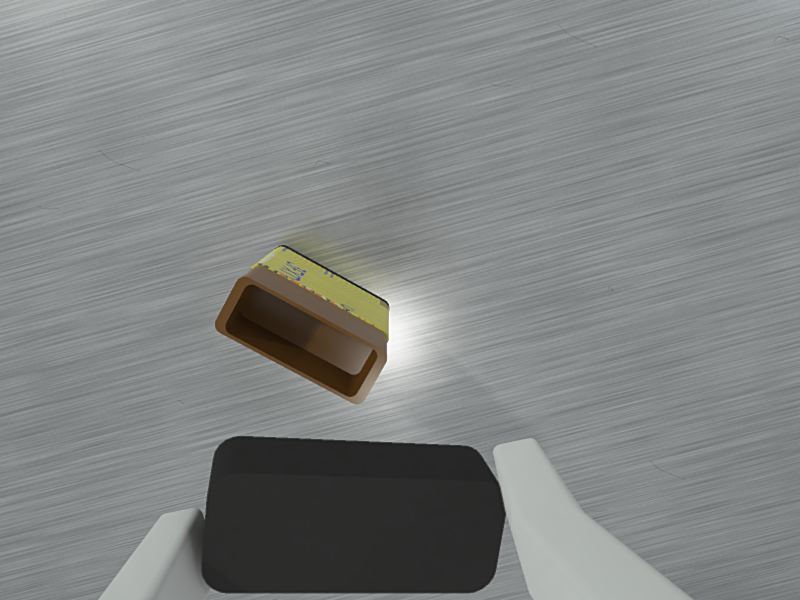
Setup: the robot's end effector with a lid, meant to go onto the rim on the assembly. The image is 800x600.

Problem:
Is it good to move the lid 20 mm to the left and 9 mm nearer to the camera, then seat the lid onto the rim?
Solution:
No. Tilt the lid's tail end 10° to the left, pivoting on its leading end. Twist it 22° clockwise, as seen from its tail end. Then make that move, and slide it straight on.
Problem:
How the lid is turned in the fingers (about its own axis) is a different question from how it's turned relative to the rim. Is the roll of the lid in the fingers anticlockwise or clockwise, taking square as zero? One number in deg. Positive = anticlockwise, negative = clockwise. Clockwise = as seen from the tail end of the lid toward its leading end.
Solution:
-20
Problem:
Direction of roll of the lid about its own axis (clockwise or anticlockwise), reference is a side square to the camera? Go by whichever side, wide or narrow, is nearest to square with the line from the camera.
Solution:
clockwise
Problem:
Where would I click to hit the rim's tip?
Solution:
[301, 341]
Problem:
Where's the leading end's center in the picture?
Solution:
[349, 493]
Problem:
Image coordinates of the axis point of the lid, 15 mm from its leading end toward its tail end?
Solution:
[359, 536]
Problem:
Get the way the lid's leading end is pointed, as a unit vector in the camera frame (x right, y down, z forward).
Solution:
[-0.18, -0.24, 0.95]
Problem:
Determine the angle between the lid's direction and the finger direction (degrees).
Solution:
10°
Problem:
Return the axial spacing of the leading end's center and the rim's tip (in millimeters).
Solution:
69 mm
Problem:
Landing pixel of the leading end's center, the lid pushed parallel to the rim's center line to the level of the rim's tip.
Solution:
[361, 387]
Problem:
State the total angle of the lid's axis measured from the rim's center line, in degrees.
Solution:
10°
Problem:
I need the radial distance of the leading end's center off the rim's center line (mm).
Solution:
22 mm
